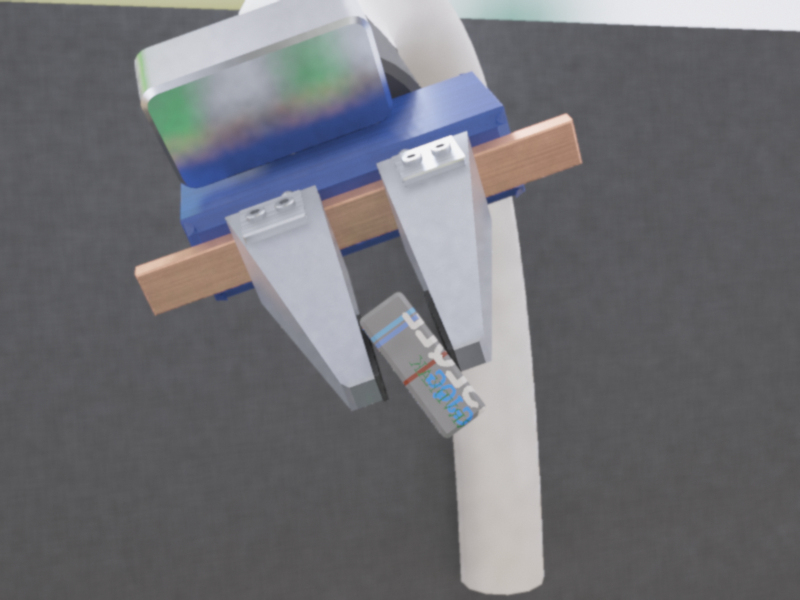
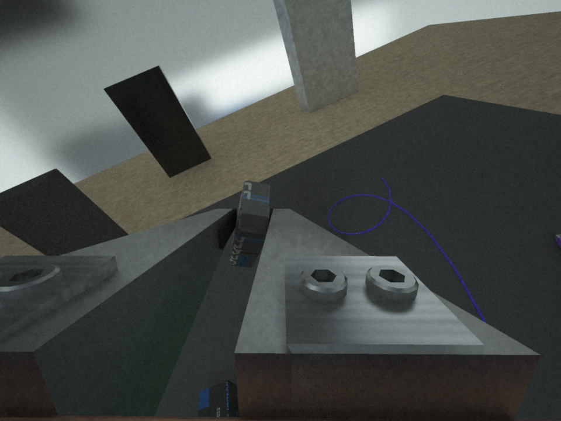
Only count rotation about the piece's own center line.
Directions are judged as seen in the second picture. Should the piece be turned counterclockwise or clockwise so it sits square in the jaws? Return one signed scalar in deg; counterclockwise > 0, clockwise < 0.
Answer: 17
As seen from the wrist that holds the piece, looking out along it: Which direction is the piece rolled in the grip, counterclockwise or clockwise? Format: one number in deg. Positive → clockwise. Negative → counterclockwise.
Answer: 17
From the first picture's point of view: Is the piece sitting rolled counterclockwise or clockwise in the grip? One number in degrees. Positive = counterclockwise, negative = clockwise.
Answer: 17
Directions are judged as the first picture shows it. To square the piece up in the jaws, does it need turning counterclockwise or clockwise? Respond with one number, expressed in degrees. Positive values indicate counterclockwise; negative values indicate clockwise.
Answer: -17
